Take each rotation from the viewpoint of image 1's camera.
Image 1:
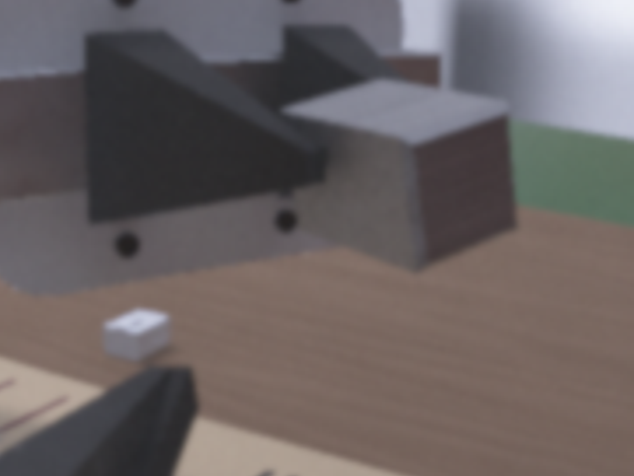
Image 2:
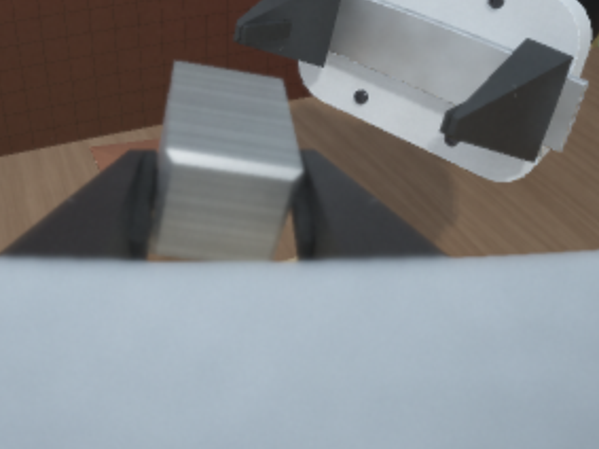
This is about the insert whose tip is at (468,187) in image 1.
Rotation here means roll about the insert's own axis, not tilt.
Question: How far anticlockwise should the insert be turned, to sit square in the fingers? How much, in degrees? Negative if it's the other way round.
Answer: -11
